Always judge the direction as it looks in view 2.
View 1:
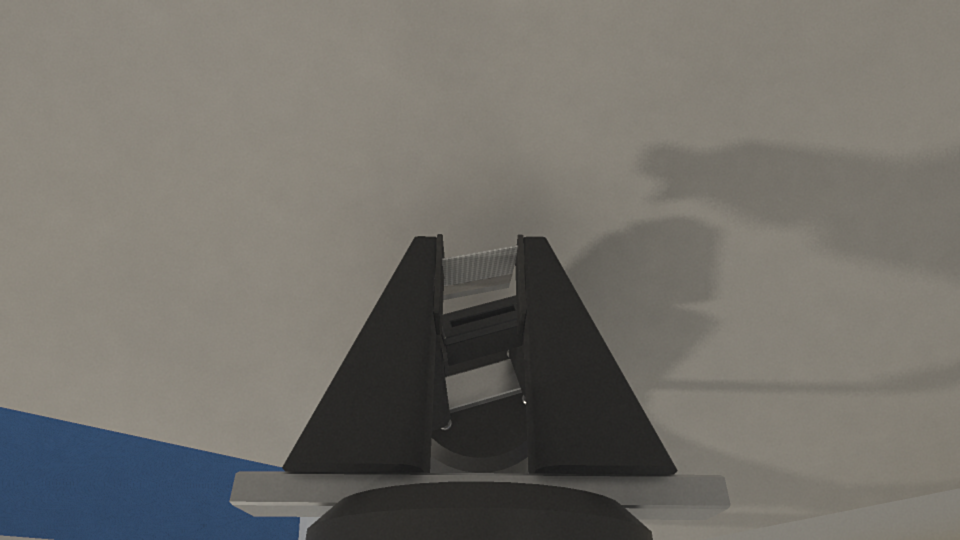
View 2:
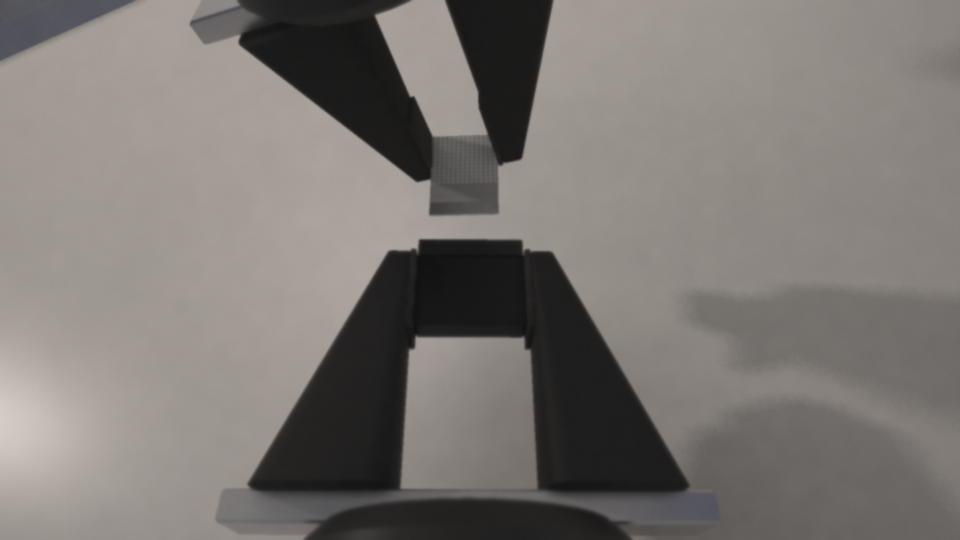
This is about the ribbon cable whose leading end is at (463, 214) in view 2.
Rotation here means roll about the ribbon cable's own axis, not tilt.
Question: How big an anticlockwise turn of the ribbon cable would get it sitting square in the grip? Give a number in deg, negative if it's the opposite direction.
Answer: 13

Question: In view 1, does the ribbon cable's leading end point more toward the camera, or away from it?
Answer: away
